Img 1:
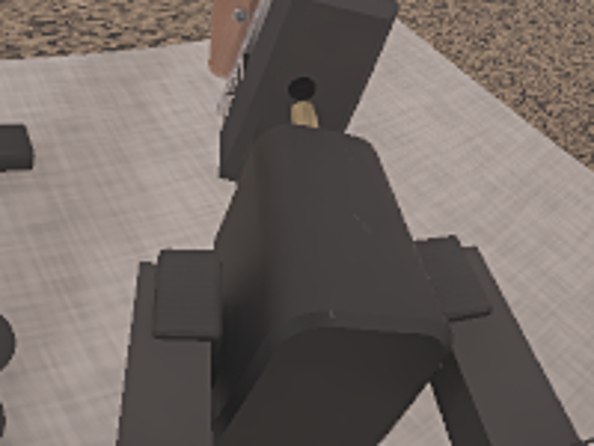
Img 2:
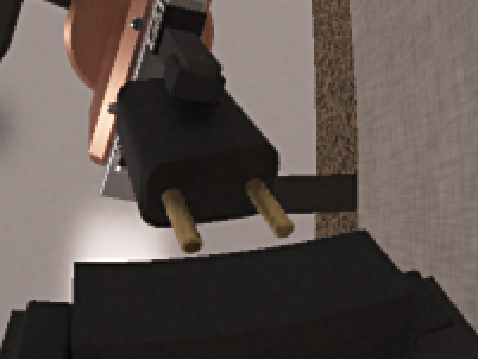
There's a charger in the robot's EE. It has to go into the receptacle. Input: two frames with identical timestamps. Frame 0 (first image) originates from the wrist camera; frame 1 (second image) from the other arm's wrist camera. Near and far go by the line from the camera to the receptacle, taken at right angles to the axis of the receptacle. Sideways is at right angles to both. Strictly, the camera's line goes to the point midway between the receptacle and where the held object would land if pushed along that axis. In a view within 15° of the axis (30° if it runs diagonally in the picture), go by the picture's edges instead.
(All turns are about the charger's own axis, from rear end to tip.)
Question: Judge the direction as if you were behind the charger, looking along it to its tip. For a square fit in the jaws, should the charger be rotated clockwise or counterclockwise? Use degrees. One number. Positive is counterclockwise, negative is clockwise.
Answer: +15
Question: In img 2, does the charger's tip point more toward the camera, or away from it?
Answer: toward
